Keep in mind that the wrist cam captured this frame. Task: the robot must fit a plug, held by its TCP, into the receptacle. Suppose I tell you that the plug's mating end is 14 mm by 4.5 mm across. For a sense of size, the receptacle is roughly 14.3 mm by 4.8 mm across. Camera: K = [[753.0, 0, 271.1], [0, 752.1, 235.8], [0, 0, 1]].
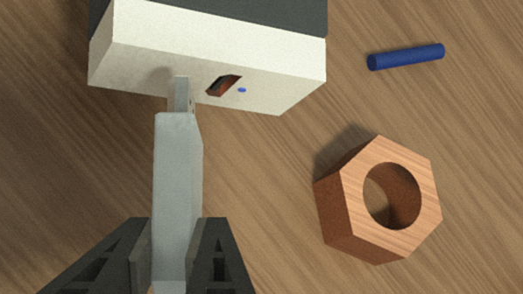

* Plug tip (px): (181, 88)
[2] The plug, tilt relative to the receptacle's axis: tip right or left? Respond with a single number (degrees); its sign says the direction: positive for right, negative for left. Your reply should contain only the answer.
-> 0
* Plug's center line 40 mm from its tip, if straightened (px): (177, 273)
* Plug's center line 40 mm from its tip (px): (177, 273)
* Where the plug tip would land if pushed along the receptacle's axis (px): (182, 60)
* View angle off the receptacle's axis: 68°
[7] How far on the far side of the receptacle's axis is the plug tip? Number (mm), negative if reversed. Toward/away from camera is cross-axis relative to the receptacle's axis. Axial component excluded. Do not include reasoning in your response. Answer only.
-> -13
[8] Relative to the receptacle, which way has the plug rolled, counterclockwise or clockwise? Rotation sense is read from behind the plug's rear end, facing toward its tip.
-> Counterclockwise
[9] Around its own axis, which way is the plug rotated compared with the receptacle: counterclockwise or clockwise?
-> Counterclockwise
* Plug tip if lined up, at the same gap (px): (221, 111)
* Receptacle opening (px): (221, 85)
